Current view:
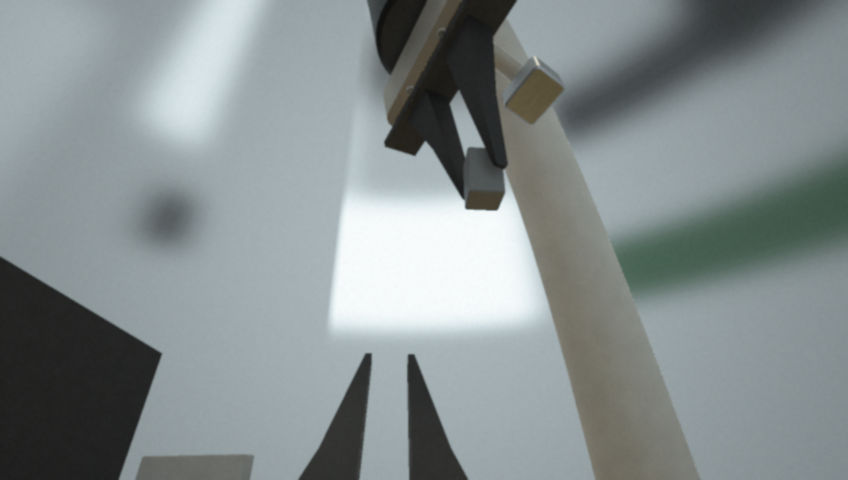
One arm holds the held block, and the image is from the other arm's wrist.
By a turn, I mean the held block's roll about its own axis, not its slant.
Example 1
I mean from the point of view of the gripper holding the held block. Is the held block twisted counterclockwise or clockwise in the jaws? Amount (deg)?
Clockwise, 27°
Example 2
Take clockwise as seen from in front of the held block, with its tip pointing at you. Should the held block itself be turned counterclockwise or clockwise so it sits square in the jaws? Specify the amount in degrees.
Clockwise, 27°
